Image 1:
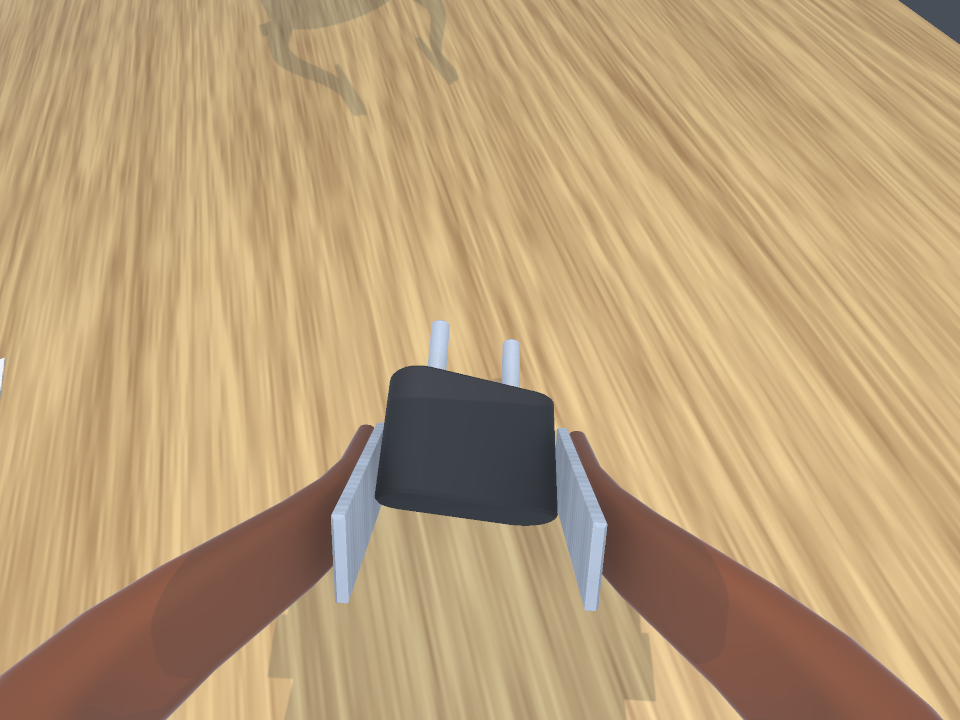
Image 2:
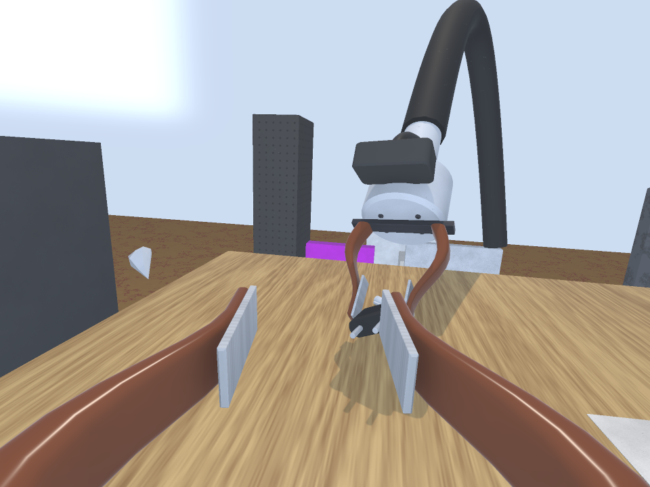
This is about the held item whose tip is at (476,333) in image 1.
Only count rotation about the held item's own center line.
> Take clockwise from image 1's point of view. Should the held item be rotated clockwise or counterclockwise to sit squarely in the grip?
Counterclockwise
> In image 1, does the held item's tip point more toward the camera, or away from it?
Away
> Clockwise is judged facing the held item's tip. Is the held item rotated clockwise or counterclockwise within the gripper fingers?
Counterclockwise
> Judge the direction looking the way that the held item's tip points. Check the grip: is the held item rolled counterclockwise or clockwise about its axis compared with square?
Clockwise
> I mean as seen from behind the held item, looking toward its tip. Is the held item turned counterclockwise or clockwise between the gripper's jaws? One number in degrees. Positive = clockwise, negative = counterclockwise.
22
